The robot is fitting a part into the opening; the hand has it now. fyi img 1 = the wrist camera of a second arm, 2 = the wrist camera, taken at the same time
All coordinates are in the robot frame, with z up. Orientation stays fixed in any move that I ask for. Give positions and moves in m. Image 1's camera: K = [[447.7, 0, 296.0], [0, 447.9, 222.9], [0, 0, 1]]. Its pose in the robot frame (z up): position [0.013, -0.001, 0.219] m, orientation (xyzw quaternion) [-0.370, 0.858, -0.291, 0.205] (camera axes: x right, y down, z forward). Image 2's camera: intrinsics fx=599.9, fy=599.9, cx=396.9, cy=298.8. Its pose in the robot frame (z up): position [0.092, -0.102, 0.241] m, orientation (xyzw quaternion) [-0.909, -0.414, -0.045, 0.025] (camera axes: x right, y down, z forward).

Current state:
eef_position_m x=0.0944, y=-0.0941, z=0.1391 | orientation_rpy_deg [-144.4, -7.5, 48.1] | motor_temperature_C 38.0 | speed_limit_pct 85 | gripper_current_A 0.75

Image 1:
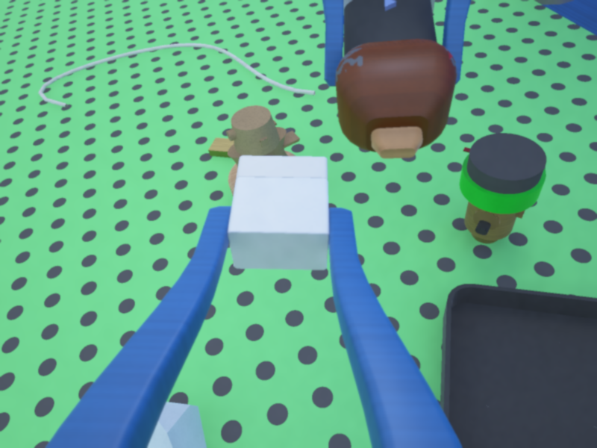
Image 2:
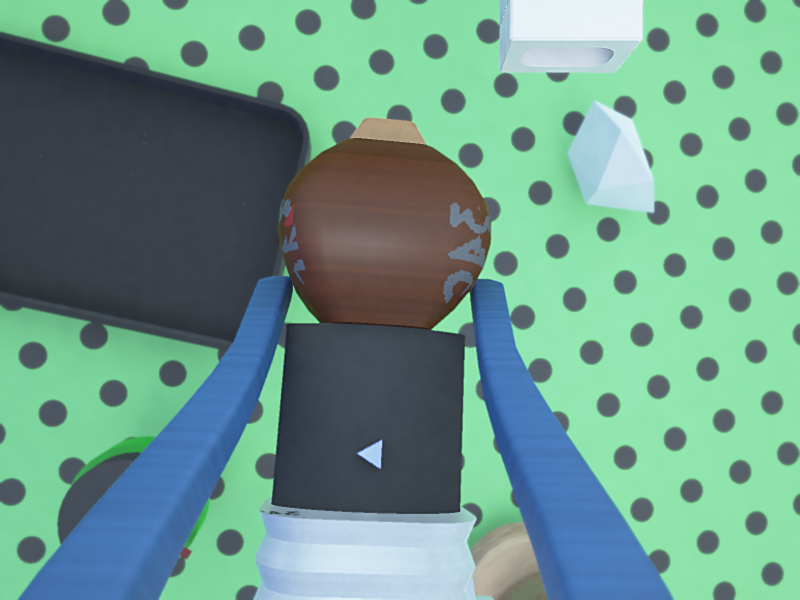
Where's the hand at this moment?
x=0.0944, y=-0.0941, z=0.1391
